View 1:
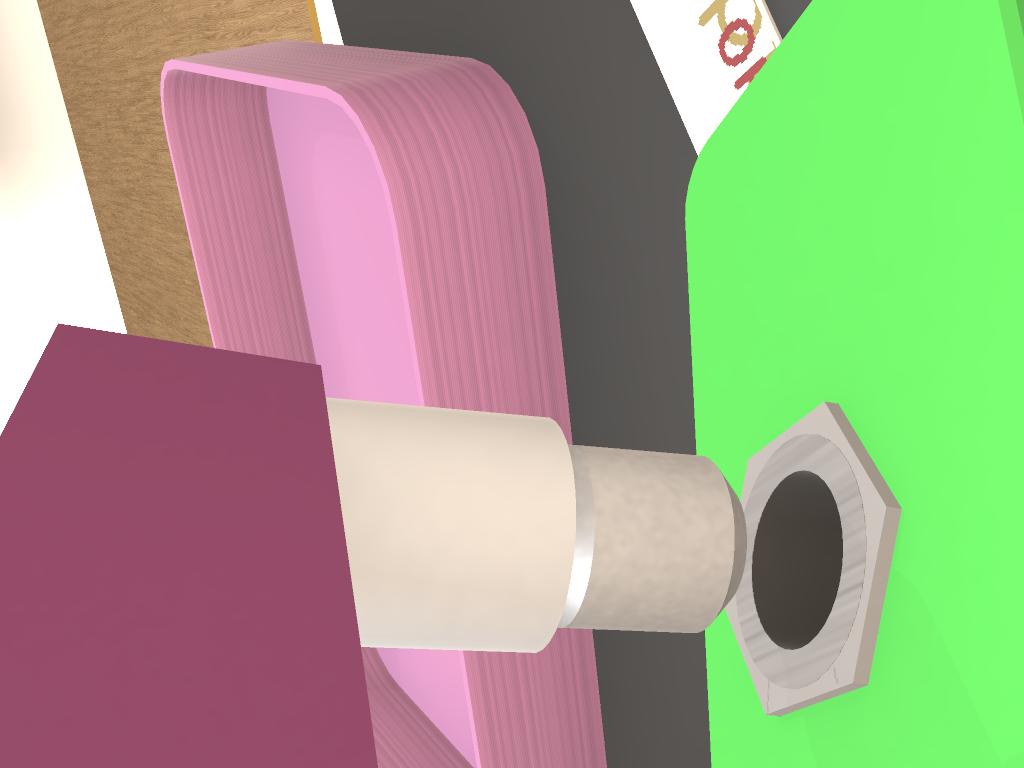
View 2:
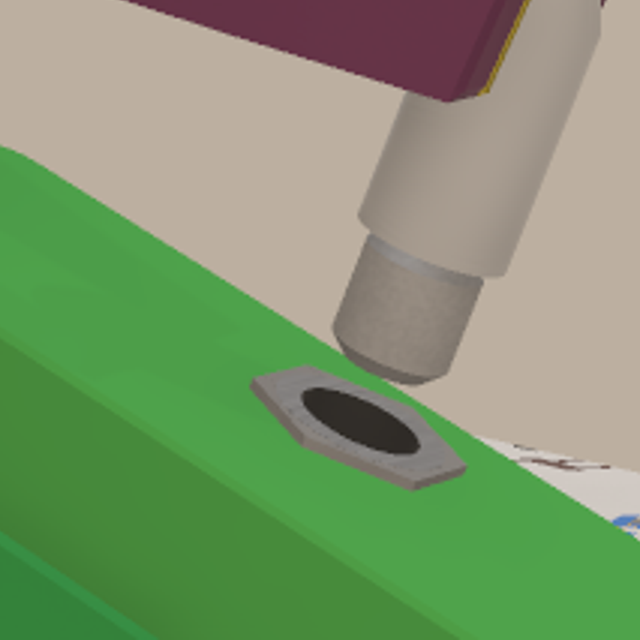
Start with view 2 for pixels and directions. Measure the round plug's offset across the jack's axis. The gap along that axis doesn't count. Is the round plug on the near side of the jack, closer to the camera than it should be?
Yes
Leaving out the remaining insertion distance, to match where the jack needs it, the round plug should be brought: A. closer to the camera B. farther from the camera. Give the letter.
B
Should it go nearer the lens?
No
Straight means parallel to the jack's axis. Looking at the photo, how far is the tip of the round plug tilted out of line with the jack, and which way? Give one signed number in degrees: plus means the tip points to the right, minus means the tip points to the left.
3°
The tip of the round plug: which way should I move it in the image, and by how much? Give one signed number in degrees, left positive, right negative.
3°
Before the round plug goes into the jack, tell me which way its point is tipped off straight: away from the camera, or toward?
Toward
